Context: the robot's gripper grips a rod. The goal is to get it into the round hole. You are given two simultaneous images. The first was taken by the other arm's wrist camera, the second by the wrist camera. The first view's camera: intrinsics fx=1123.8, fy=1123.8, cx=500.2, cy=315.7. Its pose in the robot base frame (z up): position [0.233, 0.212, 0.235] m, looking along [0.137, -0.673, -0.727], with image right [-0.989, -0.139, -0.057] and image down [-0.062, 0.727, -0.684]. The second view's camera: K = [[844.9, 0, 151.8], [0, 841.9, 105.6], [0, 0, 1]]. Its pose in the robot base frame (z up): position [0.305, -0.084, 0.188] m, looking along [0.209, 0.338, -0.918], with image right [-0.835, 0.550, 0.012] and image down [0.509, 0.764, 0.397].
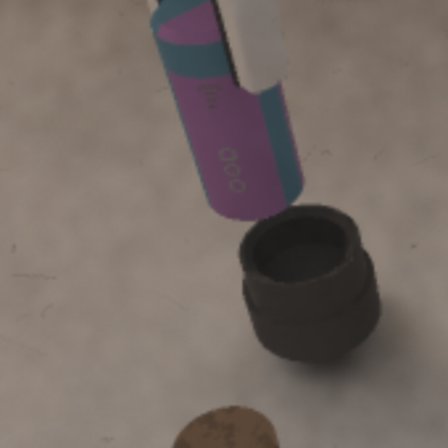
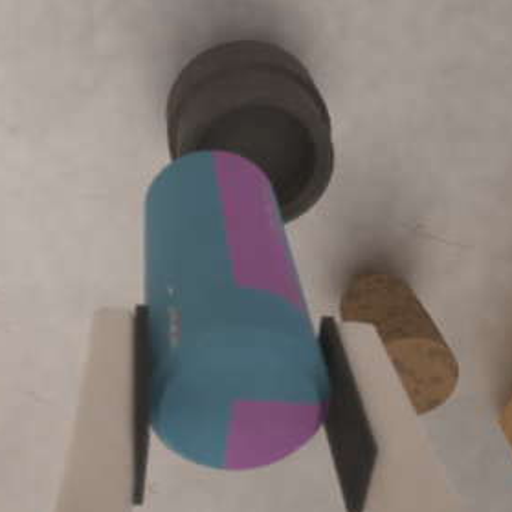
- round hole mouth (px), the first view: (299, 243)
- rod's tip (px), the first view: (257, 193)
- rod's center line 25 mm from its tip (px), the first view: (235, 118)
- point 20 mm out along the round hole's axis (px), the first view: (284, 187)
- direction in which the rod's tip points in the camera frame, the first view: [0.06, 0.68, 0.73]
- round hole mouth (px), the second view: (256, 164)
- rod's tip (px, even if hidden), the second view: (208, 204)
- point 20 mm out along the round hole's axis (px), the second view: (269, 212)
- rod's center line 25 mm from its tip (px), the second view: (219, 276)
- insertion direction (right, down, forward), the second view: [-0.01, -0.40, 0.92]
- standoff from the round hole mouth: 13.3 mm
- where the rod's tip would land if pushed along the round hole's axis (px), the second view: (204, 173)
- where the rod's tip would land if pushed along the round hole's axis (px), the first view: (267, 230)
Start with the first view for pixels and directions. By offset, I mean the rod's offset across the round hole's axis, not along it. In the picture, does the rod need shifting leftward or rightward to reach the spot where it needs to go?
It needs shifting rightward.
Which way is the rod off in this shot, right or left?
It's off to the left.
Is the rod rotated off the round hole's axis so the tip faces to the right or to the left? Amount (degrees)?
0 degrees
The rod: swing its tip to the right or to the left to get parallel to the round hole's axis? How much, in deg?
0 degrees
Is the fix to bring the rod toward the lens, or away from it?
Toward the lens, 8.6 mm.
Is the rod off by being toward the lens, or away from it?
Away from the lens, 8.6 mm.
